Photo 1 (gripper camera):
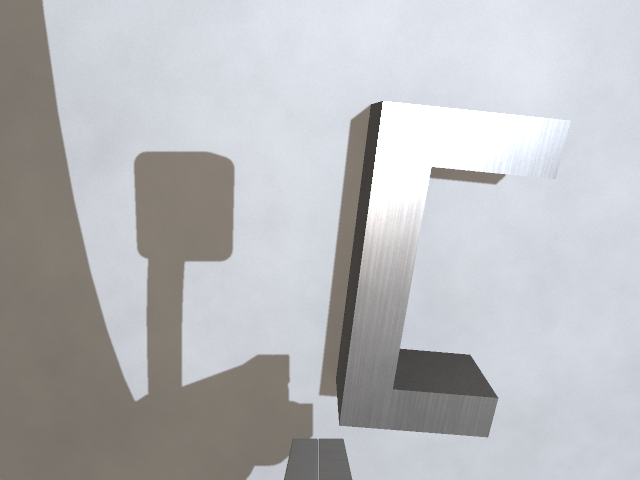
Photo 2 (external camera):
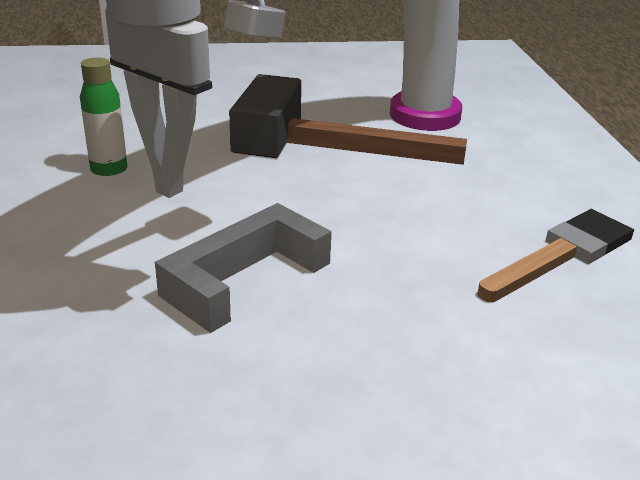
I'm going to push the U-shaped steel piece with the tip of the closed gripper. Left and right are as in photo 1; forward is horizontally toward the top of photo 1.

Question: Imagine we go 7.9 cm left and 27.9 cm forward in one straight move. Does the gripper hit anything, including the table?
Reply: No
